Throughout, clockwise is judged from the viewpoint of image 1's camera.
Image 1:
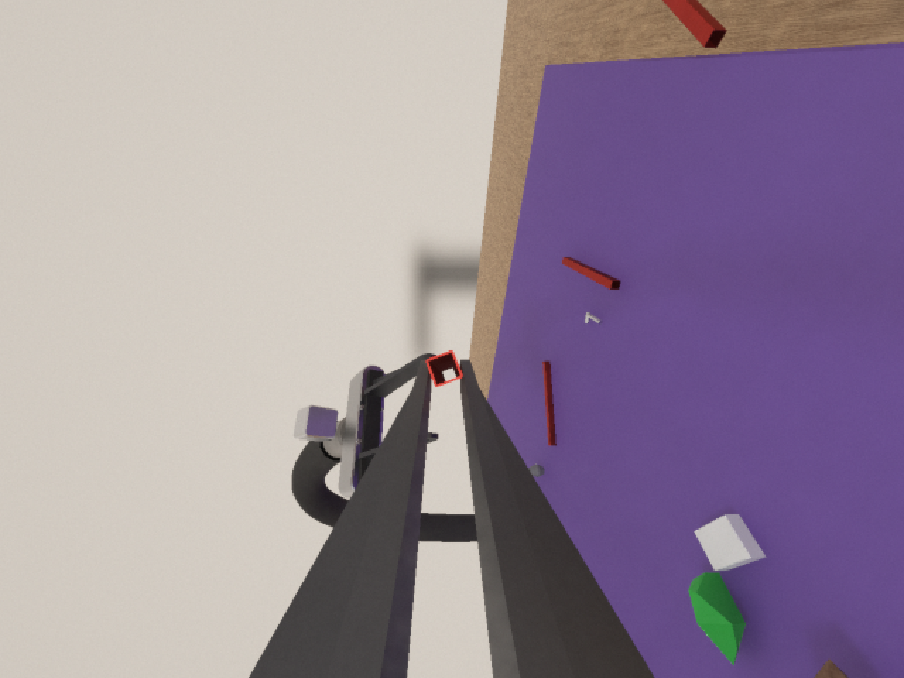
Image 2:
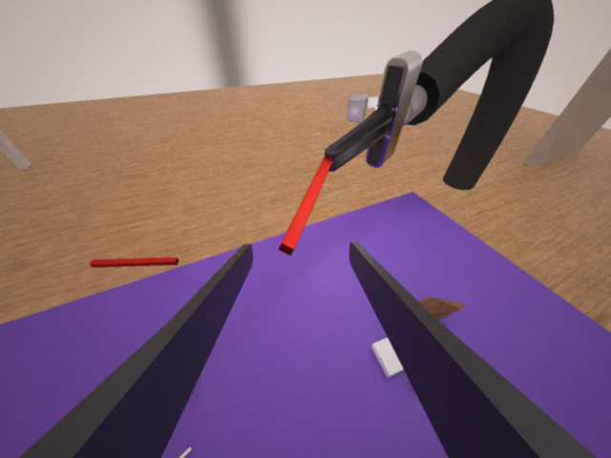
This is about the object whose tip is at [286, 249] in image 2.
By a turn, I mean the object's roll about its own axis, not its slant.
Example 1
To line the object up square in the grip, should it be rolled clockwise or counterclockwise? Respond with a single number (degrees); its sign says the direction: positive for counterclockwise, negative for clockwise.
-20
